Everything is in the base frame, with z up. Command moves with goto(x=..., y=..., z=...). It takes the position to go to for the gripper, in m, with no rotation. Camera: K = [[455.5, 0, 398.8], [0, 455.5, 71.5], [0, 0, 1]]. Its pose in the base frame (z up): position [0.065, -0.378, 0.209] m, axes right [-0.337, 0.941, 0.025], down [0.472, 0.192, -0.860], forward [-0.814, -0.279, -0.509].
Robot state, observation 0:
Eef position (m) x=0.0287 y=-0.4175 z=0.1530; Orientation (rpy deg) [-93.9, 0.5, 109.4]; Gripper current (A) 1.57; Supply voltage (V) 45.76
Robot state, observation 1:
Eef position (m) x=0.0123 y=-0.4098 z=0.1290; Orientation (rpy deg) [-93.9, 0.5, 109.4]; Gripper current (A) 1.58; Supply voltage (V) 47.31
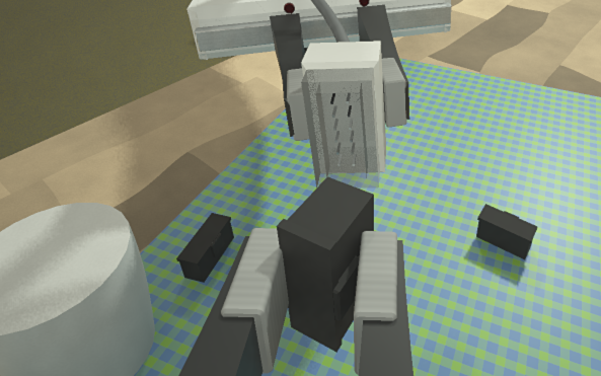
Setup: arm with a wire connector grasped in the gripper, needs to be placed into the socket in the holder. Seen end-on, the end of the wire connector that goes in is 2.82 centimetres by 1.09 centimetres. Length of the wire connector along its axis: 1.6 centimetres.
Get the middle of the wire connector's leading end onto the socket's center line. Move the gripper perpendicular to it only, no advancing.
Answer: goto(x=0.0141, y=-0.4153, z=0.1315)
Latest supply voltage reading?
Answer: 47.31 V
